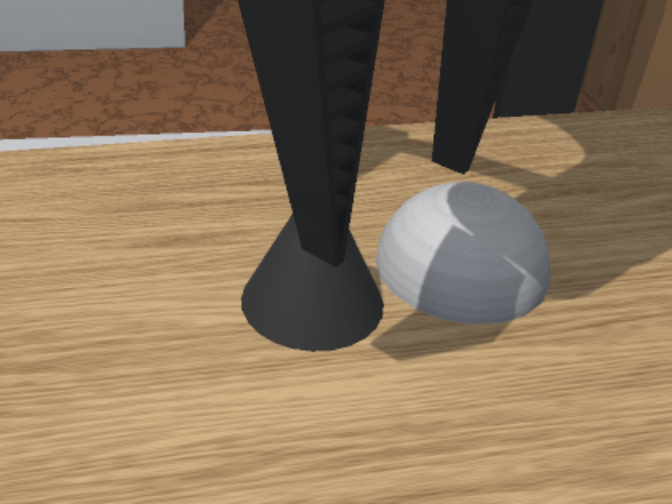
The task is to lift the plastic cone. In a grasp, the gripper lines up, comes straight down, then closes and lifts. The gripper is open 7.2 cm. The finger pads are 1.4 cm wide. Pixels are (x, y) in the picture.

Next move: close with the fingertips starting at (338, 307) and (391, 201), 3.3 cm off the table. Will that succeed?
No
